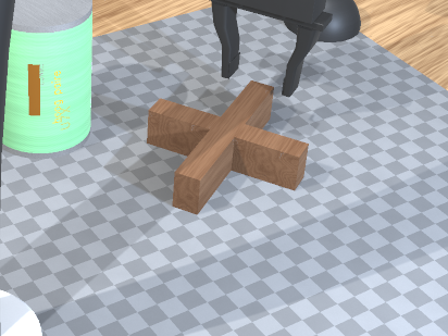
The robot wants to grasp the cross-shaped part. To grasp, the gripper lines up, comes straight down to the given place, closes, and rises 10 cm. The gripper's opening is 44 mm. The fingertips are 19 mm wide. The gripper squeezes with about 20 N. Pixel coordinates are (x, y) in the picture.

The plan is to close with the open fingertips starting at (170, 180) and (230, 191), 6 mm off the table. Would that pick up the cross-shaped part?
Yes
